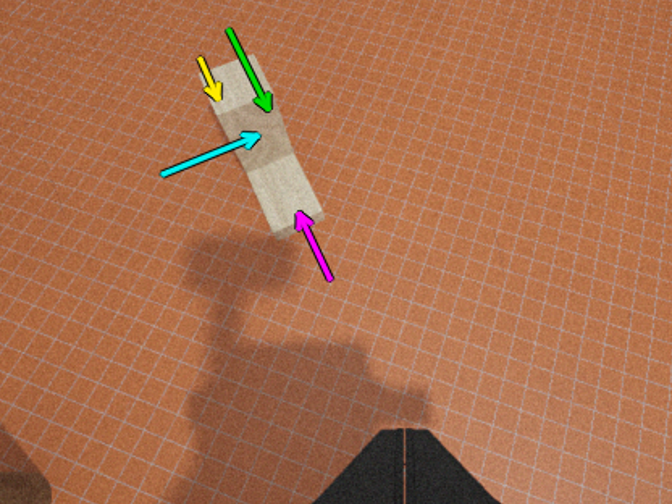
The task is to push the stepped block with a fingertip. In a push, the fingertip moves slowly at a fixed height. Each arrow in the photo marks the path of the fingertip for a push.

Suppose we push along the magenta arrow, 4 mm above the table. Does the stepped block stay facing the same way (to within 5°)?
Yes
